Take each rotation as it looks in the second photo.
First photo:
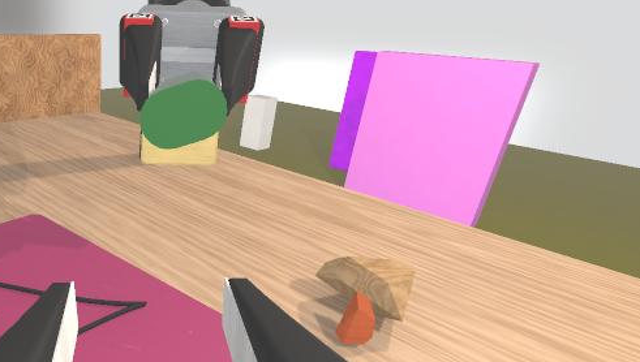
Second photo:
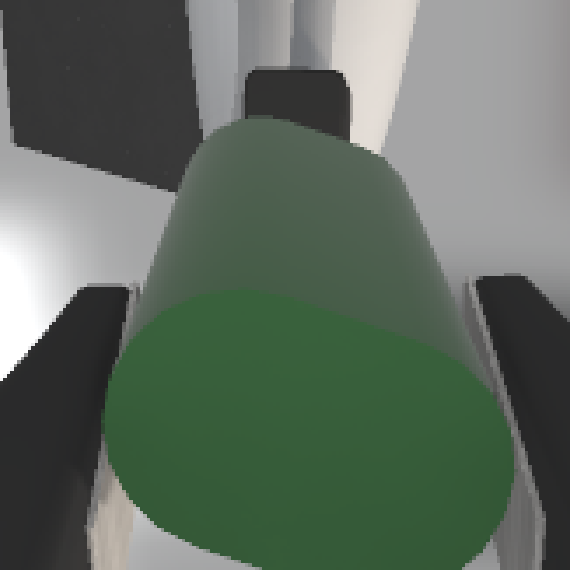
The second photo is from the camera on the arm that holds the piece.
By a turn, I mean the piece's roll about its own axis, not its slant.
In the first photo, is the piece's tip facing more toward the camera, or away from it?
Toward
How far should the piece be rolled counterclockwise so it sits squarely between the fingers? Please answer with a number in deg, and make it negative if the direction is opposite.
21.1
